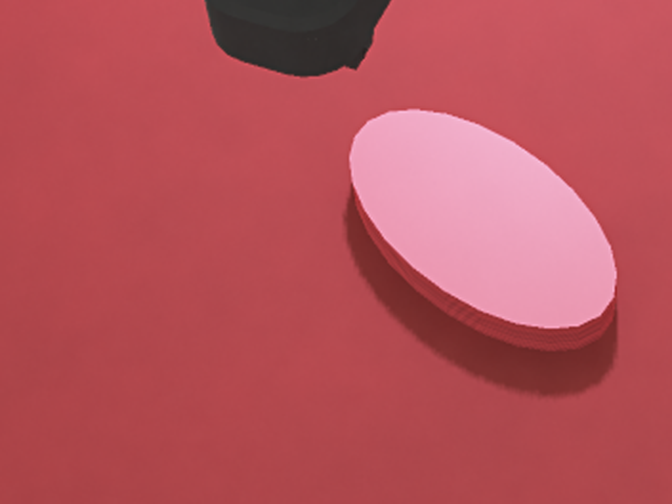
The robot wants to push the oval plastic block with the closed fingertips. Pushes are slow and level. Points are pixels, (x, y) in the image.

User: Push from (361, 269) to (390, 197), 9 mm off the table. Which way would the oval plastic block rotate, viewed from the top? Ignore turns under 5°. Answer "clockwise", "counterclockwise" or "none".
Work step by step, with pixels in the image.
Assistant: In the image, it goes mostly up.
The center of mass is at (480, 226).
The push's line passes left of the center of mass.
Pushing up, left of the center of mass, turns it clockwise.
Answer: clockwise
